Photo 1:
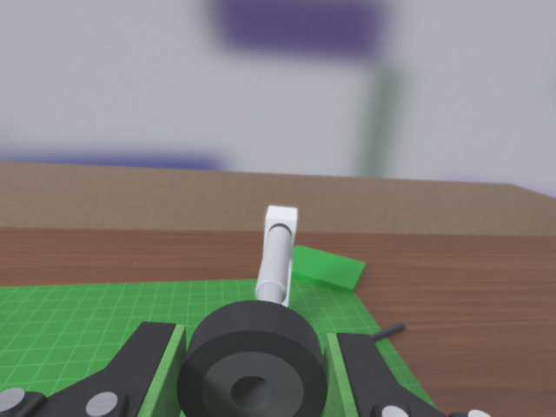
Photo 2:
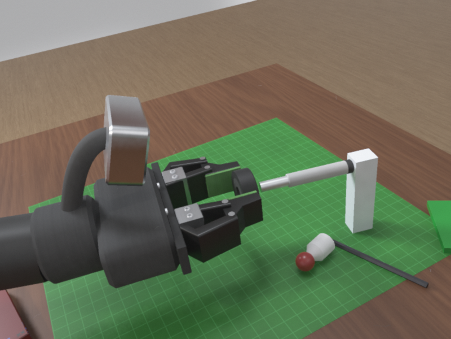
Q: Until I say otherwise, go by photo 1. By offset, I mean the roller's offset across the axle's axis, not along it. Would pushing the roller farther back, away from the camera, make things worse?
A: Yes

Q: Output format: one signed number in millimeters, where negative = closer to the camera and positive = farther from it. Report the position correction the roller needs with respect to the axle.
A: -1

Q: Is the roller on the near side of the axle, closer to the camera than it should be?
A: No

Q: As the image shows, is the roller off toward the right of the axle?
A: No

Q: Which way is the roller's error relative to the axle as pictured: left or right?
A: Left

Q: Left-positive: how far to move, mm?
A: -2 mm

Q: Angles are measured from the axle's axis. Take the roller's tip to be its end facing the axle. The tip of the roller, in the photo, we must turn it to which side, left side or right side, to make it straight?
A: right

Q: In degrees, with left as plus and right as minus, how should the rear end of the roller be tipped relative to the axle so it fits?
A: +4.4°

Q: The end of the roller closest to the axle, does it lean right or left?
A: It leans left.
